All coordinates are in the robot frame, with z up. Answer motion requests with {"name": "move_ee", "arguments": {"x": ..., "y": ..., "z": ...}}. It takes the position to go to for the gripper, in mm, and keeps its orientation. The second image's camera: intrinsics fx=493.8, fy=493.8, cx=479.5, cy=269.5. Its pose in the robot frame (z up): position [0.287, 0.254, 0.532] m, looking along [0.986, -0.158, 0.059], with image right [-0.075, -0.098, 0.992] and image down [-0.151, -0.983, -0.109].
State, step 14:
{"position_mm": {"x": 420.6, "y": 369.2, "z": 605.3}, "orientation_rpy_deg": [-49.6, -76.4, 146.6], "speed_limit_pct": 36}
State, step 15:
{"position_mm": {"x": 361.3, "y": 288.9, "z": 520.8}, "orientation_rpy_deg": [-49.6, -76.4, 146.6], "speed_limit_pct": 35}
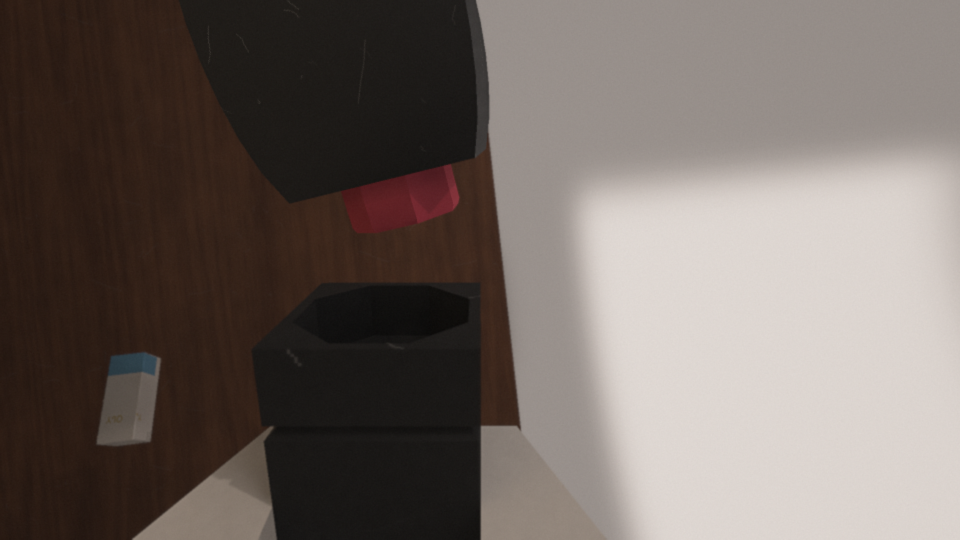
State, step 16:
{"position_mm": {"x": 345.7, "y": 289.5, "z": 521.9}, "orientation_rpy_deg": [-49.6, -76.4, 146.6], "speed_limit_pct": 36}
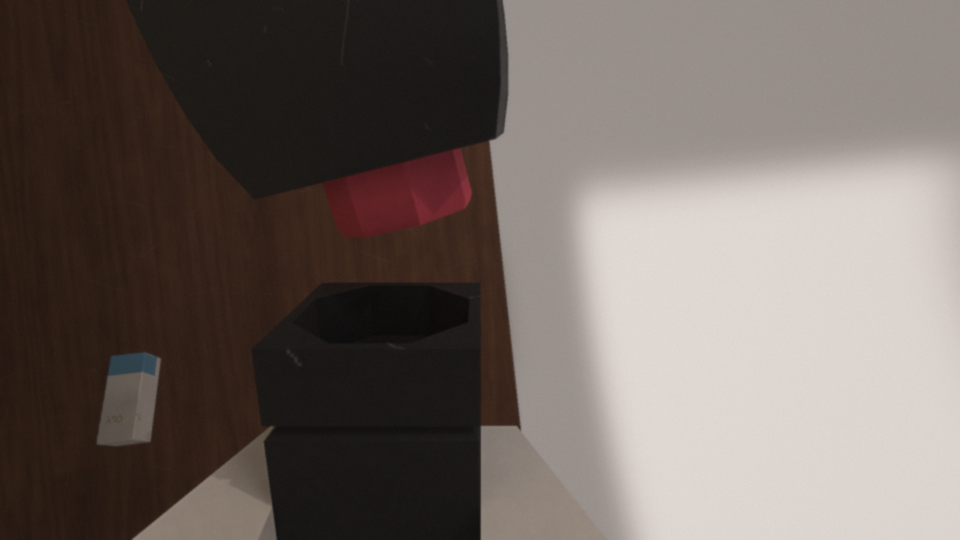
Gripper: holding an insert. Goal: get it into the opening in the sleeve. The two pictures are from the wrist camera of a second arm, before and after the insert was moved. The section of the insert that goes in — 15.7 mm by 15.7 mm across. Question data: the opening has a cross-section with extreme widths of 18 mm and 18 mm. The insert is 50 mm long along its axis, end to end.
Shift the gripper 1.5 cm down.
{"name": "move_ee", "arguments": {"x": 345.7, "y": 289.5, "z": 506.9}}
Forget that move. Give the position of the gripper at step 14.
{"x": 420.6, "y": 369.2, "z": 605.3}
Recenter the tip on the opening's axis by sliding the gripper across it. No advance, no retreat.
{"name": "move_ee", "arguments": {"x": 336.6, "y": 288.6, "z": 519.7}}
